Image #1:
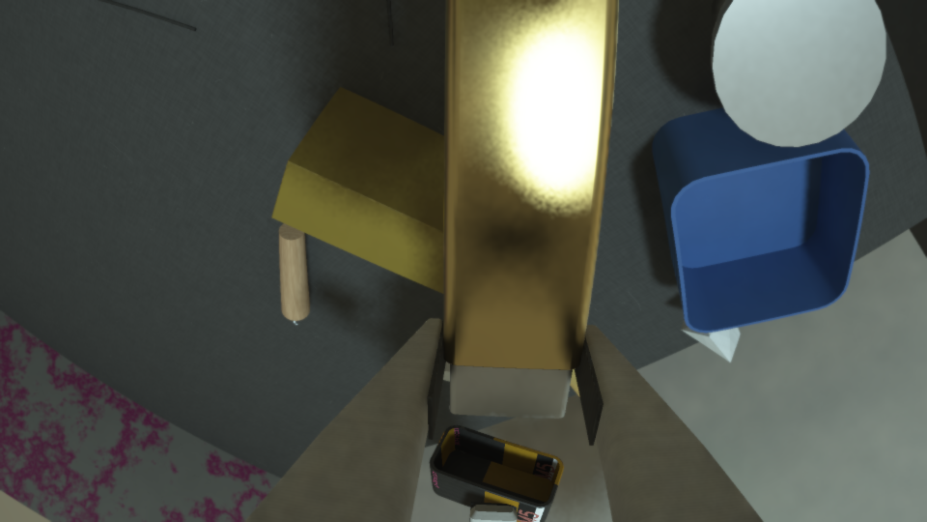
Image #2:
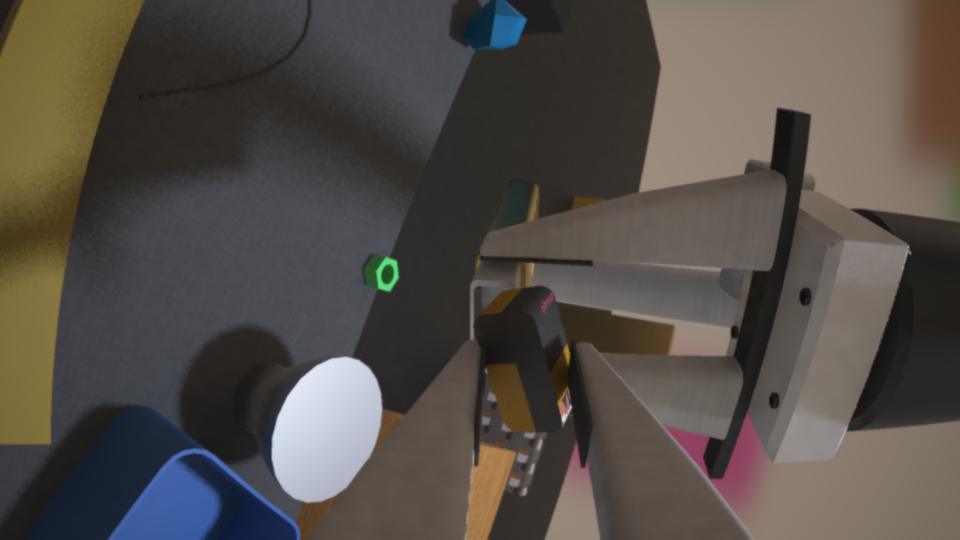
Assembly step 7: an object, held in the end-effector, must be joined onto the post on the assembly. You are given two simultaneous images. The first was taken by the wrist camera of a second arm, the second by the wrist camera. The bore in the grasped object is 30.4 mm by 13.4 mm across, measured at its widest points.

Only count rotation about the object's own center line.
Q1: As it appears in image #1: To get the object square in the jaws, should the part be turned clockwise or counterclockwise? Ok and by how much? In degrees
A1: Counterclockwise, 18°
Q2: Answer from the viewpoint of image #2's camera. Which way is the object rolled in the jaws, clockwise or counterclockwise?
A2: Counterclockwise
